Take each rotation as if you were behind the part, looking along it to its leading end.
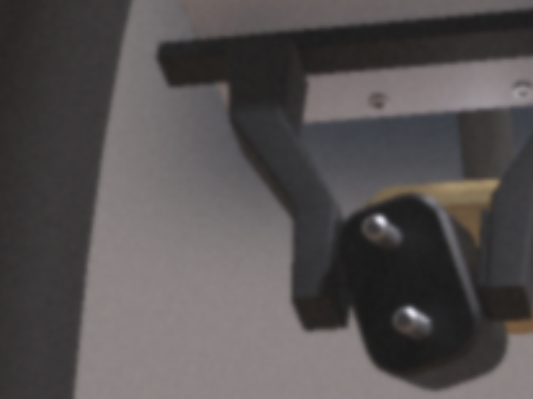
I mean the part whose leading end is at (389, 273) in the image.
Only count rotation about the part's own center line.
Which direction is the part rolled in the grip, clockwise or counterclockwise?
Clockwise
